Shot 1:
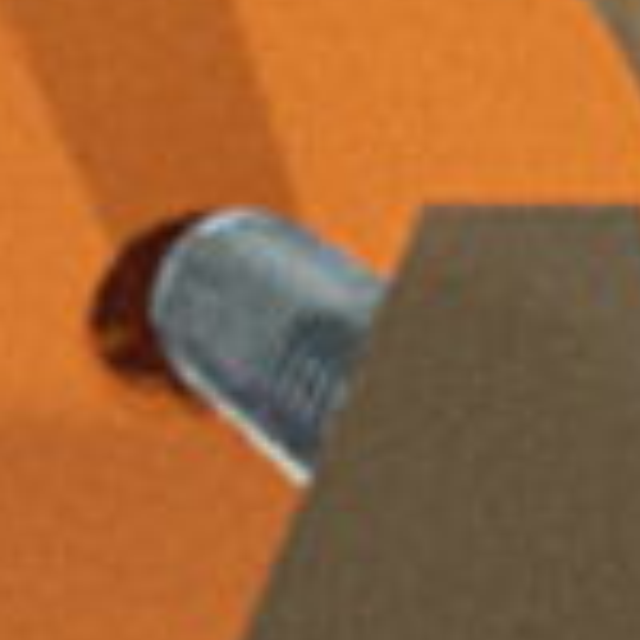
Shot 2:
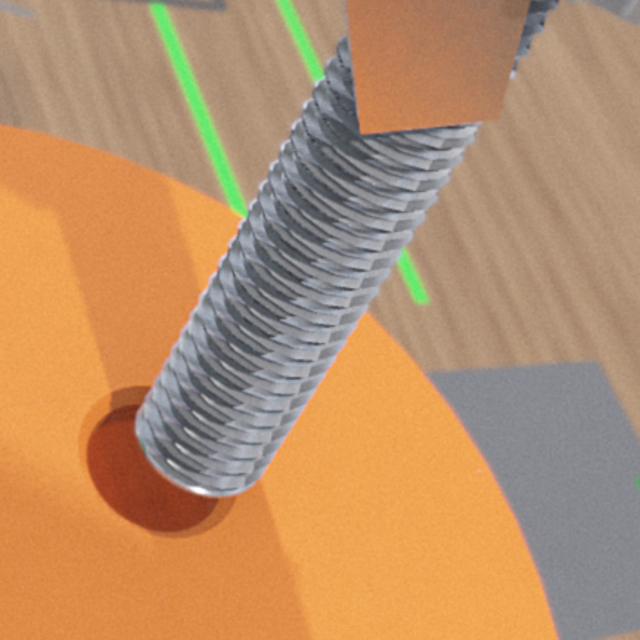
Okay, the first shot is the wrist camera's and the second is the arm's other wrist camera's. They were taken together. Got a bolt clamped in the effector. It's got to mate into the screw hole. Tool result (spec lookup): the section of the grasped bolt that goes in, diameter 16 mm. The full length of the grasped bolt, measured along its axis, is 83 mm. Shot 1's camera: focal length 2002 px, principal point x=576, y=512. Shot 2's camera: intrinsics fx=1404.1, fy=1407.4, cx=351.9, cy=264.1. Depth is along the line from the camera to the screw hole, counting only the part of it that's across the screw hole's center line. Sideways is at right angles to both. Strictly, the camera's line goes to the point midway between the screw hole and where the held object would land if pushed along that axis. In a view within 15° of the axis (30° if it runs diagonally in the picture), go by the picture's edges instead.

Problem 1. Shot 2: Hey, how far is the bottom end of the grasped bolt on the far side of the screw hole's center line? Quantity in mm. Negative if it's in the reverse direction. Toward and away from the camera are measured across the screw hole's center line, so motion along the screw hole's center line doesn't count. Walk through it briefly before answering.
Shot 2: tip at x=198, y=446, screw hole at x=160, y=459
Shot 1: tip at x=241, y=298, screw hole at x=191, y=319
Let g be the gap along the axis, d the offset away from shot 2's camera, and s the offset to the right in shot 2
s ≈ 2.4 mm
In shot 2 it looks 3.7 mm out along the axis: 0.62 g + 0.78 d - 0.01 s = 3.7
In shot 1 it looks 1.3 mm out along the axis: 0.56 g - 0.38 d + 0.74 s = 1.3
Solving: g = 1.6 mm, d = 3.5 mm
Answer: +3.5
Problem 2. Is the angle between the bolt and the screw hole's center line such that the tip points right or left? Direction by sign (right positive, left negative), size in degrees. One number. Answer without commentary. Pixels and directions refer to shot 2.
+6
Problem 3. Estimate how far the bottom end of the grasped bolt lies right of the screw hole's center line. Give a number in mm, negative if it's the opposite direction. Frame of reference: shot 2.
+2.4
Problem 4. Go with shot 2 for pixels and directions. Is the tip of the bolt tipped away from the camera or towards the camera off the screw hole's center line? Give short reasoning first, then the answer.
If it were straight, the bolt would be seen about 40° from end-on
It's seen about 48° from end-on
Its rear end leans 48 - 40 = 8° away from the camera, so its tip points towards the camera
Answer: Towards
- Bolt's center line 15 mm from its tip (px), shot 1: x=309, y=351
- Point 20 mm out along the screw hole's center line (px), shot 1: x=286, y=434
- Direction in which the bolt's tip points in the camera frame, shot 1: [-0.49, -0.36, 0.80]
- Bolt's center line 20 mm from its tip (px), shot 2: x=270, y=322
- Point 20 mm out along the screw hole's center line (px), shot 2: x=236, y=362
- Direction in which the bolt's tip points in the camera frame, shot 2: [-0.44, 0.72, 0.53]
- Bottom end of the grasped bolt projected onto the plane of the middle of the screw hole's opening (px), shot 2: x=193, y=453
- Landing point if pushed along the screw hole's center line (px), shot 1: x=234, y=291
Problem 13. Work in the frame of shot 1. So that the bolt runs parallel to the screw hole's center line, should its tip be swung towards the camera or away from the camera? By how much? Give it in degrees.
9° towards
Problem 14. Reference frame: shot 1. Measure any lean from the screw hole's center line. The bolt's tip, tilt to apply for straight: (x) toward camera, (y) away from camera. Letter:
x
